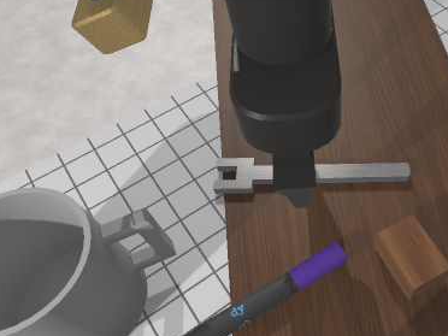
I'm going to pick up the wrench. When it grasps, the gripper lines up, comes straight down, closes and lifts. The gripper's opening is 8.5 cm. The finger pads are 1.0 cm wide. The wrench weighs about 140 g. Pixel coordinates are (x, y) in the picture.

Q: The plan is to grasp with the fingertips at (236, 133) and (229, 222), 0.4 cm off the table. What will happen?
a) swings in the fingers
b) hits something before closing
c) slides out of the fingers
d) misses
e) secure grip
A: e
